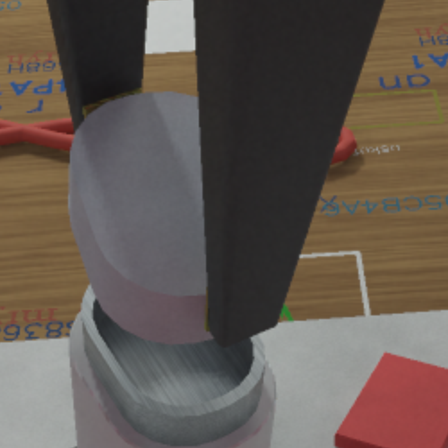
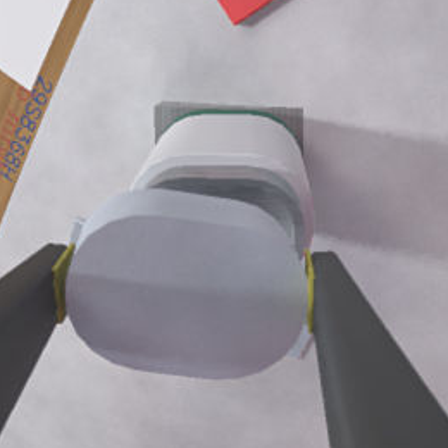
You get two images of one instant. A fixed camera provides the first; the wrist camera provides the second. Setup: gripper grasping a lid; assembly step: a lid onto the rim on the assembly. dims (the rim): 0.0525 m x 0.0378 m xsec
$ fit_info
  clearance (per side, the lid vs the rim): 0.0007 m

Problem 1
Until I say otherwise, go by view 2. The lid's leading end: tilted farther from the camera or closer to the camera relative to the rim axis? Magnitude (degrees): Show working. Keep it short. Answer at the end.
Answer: Leading end at (185, 268)
20 mm back along its center line: (188, 302)
If it were straight, that would be at (176, 303)
The difference has a component of 2.8 px closer to the camera
At about 3.65 px/mm, that's 2.8 / 3.65 = 0.8 mm
Its back end leans asin(0.8 / 20) = 2° that way, so its leading end points farther from the camera
Answer: farther, 2 deg
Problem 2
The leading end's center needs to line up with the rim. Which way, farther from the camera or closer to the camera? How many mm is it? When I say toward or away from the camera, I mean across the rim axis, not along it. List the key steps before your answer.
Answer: View 2: leading end at (185, 268), rim at (216, 237)
View 1: leading end at (167, 242), rim at (172, 331)
Let g be the gap along the axis, d the offset away from view 2's camera, and s the offset to the right in view 2
s ≈ -6.6 mm
In view 2 it looks 9.4 mm out along the axis: 0.39 g + 0.92 d + 0.04 s = 9.4
In view 1 it looks 21.0 mm out along the axis: 0.62 g - 0.23 d - 0.75 s = 21.0
Solving: g = 25.7 mm, d = -0.4 mm
Answer: farther, 0.4 mm
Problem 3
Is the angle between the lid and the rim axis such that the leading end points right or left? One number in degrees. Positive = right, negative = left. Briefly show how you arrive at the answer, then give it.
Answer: Leading end at (185, 268)
20 mm back along its center line: (188, 302)
If it were straight, that would be at (176, 303)
The difference has a component of 11.3 px right
At about 4.36 px/mm, that's 11.3 / 4.36 = 2.6 mm
Its back end leans asin(2.6 / 20) = 7° that way, so its leading end points left
Answer: -7
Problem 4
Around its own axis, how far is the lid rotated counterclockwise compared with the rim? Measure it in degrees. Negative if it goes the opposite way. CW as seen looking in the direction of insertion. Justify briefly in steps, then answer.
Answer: Across its leading end, its midline runs from (77, 250) to (291, 280)
Matched to the rim, that would run from (76, 268) to (293, 263)
So it's rolled about 11° clockwise
Answer: -11
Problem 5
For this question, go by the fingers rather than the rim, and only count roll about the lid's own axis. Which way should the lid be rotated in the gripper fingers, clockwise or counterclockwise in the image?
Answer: Counterclockwise
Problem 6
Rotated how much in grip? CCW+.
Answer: -11°
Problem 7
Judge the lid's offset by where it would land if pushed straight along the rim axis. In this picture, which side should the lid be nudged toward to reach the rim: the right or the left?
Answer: It should be nudged toward the right.
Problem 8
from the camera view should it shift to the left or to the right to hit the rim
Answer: to the right
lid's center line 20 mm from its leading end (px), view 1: (174, 190)
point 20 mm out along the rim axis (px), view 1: (173, 279)
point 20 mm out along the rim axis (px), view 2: (211, 265)
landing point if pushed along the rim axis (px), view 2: (194, 232)
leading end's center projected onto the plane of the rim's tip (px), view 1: (166, 311)
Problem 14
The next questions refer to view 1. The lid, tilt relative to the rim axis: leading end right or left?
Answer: left
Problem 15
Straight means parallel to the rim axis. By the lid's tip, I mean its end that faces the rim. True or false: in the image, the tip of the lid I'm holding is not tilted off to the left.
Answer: False
